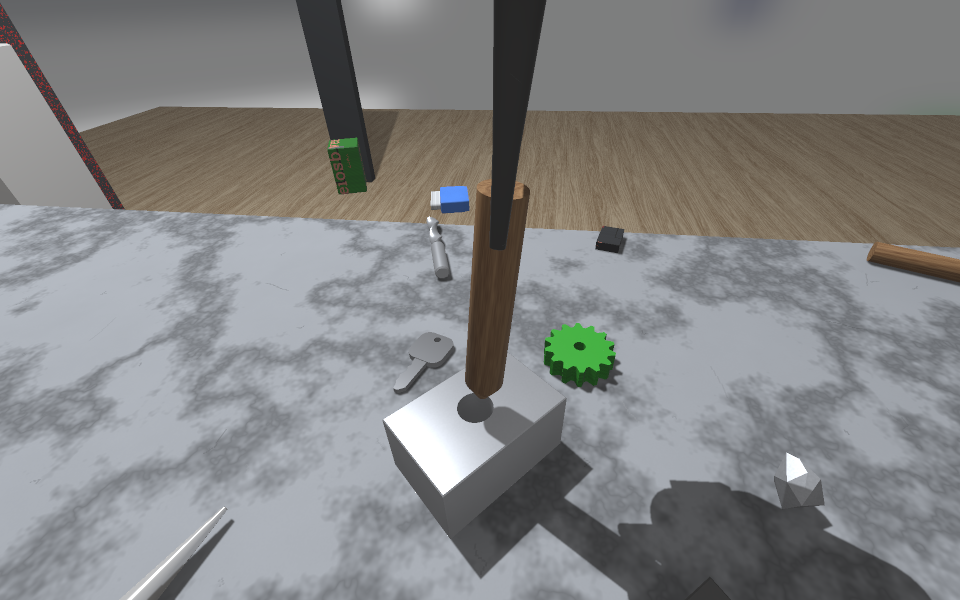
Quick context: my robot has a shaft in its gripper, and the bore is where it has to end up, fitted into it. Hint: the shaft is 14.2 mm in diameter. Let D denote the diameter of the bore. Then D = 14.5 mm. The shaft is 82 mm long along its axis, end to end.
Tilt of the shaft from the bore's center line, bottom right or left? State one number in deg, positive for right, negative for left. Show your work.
Bottom at (482, 394)
50 mm back along its center line: (493, 287)
If it were straight, that would be at (477, 289)
The difference has a component of 16.1 px right
At about 3.25 px/mm, that's 16.1 / 3.25 = 5.0 mm
Its back end leans asin(5.0 / 50) = 6° that way, so its bottom points left
Answer: -6
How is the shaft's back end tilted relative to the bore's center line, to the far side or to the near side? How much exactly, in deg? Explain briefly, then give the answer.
If it were straight, the shaft would be seen about 39° from end-on
It's seen about 40° from end-on
Its back end leans 40 - 39 = 1° to the far side, so its bottom points to the near side
Answer: 1 deg to the far side
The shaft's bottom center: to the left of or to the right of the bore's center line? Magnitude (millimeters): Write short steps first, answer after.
Bottom at (482, 394), bore at (475, 407)
Gap along the axis ≈ 8.0 mm
Pushed straight in, it lands at (483, 408)
Its miss has a component of 7.7 px right
Scale that way ≈ 2.55 px/mm
Offset = 7.7 / 2.55 = 3.0 mm
Answer: 3.0 mm right
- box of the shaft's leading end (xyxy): [477, 390, 487, 399]
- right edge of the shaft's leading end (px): (487, 394)
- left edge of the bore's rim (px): (457, 408)
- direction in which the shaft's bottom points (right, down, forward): [-0.08, 0.80, 0.59]
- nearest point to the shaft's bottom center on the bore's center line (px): (474, 394)
